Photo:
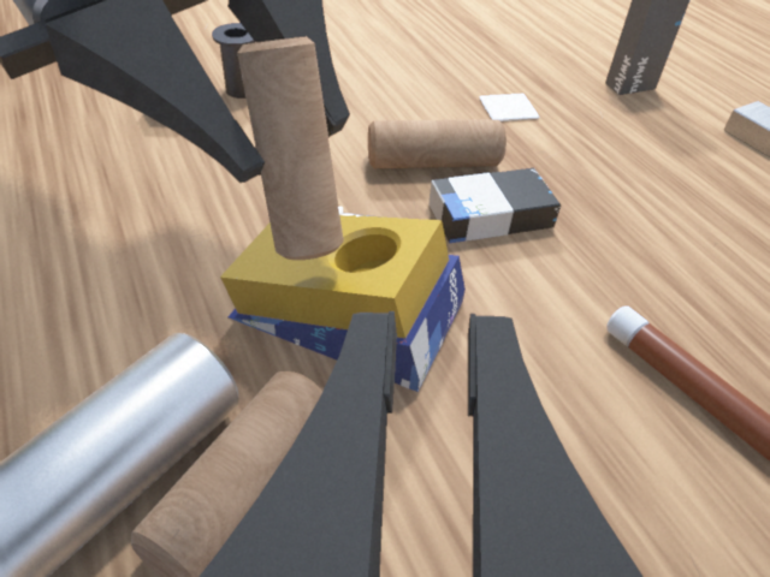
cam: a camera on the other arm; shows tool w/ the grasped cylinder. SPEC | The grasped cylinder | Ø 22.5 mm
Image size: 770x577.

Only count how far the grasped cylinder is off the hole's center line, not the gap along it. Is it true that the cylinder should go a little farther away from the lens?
Yes

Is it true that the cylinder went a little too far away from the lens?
No

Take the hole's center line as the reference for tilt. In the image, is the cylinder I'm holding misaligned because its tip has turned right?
No

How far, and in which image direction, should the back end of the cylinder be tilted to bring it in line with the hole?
9° to the left

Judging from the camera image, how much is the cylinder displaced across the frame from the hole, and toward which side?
17.4 mm toward the left

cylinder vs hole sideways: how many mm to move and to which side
17.4 mm, right

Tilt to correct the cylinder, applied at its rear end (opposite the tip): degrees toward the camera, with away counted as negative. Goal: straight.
15°

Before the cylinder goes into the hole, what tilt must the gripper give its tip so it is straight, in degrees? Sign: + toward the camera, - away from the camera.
-15°
